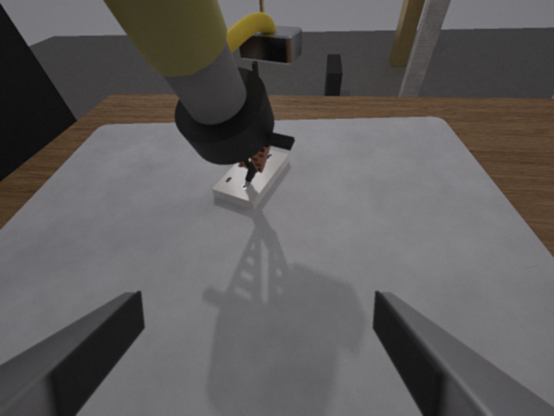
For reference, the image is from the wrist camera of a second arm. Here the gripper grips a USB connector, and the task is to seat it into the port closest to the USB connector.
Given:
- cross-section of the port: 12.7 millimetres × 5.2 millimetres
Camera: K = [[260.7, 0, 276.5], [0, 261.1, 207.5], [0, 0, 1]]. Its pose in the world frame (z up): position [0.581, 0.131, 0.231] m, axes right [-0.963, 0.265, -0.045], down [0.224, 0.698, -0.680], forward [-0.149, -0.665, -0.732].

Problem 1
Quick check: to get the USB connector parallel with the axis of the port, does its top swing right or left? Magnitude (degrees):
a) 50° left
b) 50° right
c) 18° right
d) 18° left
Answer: d
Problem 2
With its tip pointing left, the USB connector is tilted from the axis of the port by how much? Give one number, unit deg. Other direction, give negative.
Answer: 18
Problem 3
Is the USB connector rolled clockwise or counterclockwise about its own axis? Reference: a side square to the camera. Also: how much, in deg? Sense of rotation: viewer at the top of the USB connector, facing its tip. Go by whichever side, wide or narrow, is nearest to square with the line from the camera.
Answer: Can't tell exactly from this view: somewhere between 34° clockwise and 3° counterclockwise. A closer look or another angle would help.
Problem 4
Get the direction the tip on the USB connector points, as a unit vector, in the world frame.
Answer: [0.29, -0.22, -0.93]
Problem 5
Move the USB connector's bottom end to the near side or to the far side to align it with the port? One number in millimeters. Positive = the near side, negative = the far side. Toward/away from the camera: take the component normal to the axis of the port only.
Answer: -1.3
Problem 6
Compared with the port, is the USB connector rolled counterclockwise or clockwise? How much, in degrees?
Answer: Unclear from this view: probably between 16° clockwise and 21° counterclockwise. A closer look or another angle would help.
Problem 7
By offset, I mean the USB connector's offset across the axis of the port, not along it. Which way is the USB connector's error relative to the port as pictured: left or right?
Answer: Right
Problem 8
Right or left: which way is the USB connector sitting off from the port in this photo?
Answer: right
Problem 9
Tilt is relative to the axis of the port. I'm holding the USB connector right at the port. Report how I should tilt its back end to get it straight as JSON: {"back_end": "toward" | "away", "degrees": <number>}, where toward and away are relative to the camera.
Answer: {"back_end": "away", "degrees": 12}
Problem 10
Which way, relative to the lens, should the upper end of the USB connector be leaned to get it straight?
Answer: Away from the lens
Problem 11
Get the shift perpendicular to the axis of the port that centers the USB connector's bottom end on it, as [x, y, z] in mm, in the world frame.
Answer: [2.5, -1.5, 0.0]
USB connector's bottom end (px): (247, 183)
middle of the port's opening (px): (245, 185)
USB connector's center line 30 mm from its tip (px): (253, 167)
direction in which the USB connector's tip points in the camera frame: [-0.29, 0.55, 0.78]
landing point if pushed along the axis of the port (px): (248, 185)
